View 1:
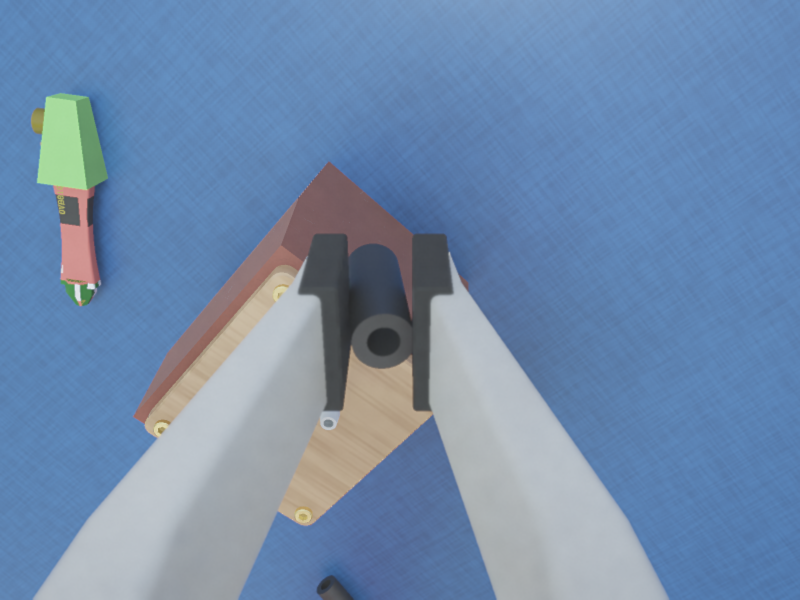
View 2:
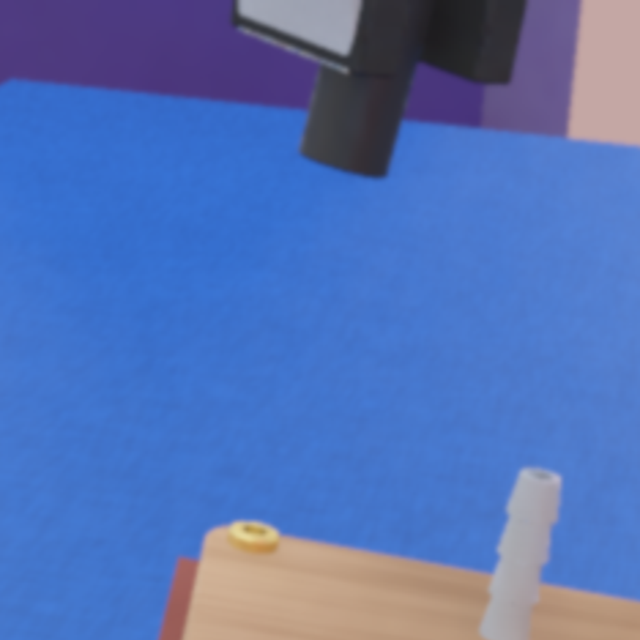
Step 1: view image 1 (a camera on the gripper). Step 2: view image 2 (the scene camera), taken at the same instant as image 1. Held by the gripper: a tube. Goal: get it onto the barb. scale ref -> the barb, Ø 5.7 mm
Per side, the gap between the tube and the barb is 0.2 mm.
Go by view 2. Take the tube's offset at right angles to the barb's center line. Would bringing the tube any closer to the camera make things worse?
No

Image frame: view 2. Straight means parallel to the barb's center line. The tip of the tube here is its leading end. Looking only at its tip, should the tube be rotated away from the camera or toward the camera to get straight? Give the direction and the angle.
Away from the camera, 4.2°

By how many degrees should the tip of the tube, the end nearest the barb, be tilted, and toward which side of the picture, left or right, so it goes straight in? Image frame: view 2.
4.4° to the right

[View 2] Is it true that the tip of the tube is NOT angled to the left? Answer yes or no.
no

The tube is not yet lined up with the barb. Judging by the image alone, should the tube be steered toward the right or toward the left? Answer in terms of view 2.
Toward the right
